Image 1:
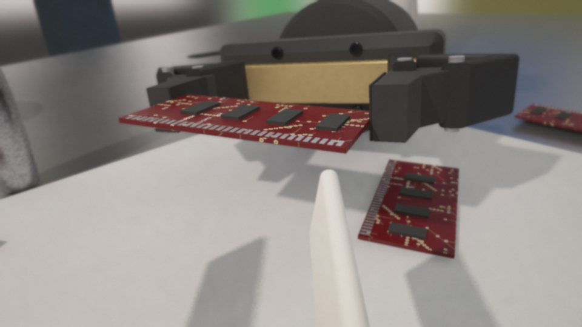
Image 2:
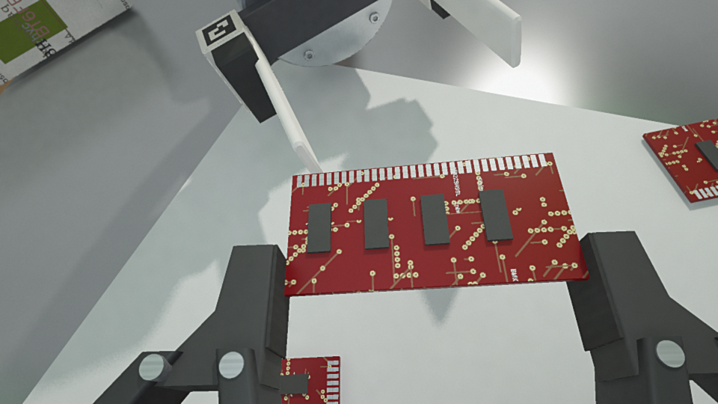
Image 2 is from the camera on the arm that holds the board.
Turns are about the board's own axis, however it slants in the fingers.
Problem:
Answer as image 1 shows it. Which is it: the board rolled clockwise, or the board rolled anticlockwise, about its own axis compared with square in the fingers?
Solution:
clockwise
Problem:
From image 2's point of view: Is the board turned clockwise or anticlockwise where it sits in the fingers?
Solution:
anticlockwise
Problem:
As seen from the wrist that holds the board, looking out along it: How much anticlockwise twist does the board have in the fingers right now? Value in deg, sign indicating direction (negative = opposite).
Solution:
4.6
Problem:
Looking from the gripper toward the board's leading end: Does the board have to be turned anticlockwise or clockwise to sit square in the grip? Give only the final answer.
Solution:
clockwise
